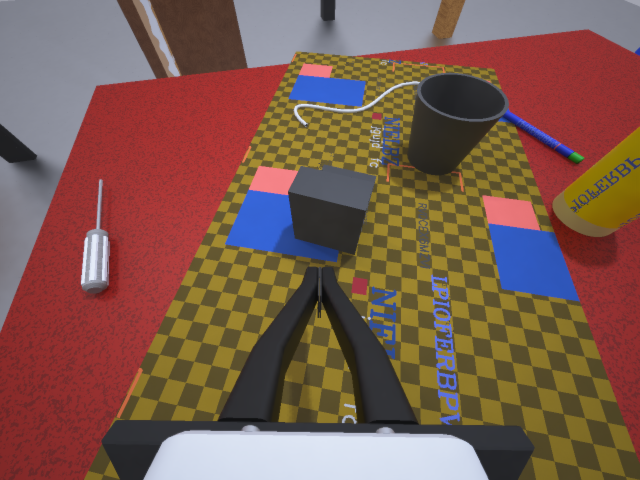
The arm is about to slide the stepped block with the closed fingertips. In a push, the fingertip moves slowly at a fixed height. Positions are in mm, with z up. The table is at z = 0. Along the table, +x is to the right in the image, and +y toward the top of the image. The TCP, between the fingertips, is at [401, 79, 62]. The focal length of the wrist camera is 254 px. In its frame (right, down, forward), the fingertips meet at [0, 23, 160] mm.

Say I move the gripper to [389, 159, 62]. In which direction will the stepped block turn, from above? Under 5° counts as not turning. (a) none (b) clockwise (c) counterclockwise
b
